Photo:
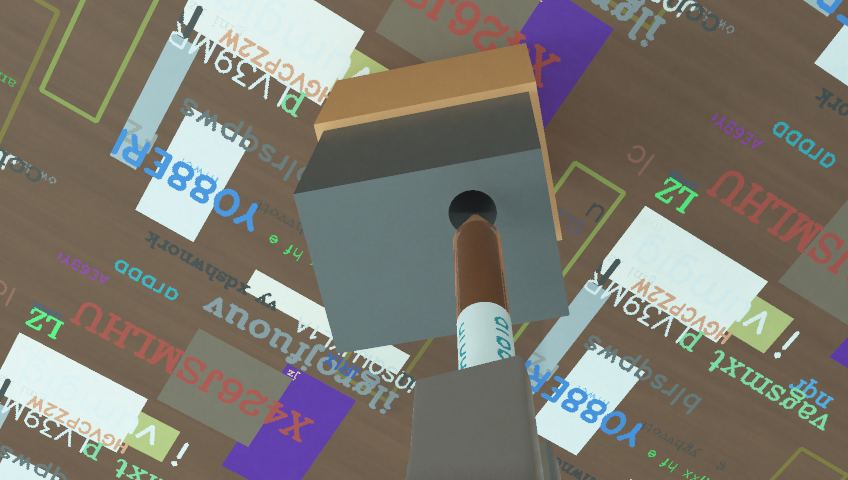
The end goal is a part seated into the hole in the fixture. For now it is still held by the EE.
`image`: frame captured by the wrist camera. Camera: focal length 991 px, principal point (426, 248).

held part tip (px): (475, 219)
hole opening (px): (472, 212)
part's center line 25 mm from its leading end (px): (480, 279)
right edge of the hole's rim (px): (496, 212)
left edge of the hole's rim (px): (448, 213)
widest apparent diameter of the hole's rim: 48 px
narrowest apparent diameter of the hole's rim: 45 px
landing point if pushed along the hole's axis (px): (475, 203)
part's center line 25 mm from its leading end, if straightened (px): (475, 263)
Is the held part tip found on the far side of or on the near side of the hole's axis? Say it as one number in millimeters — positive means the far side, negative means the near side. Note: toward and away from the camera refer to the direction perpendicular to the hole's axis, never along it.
-2
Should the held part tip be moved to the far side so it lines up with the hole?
yes
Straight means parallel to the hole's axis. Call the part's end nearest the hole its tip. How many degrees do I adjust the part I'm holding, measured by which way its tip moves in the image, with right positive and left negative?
2.1°
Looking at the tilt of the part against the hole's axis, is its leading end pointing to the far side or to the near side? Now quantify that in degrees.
9.0 deg to the near side
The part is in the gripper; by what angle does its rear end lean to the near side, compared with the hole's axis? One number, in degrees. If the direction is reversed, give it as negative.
-9.0
